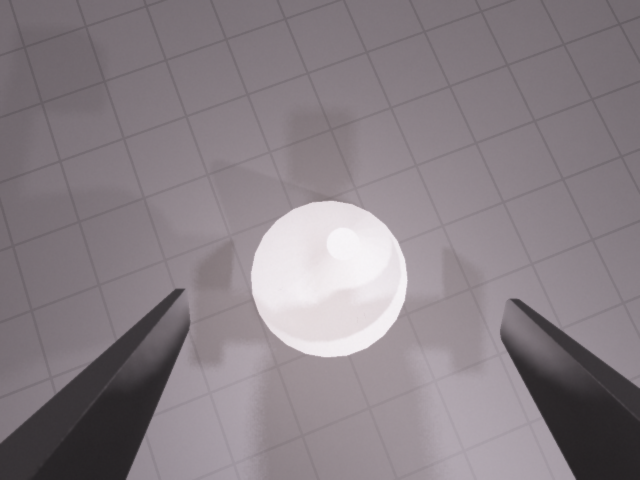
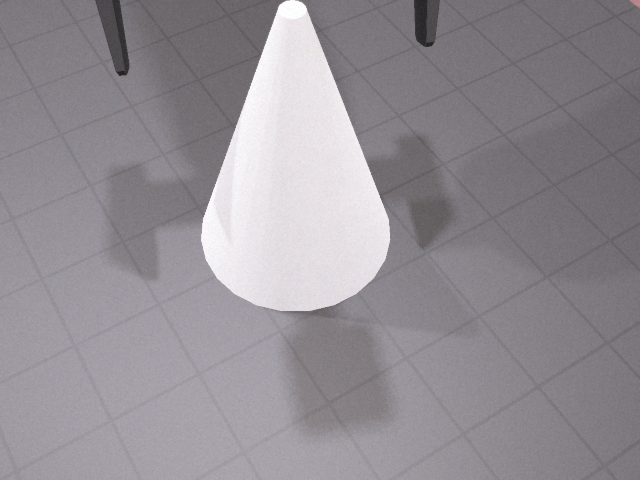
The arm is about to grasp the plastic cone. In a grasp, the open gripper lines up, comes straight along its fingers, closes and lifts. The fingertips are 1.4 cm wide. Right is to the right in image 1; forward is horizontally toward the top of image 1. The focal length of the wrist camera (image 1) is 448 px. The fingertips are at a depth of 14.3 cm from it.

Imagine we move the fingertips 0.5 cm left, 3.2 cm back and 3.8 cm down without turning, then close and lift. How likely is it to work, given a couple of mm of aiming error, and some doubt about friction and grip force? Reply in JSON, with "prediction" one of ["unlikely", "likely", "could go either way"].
{"prediction": "unlikely"}
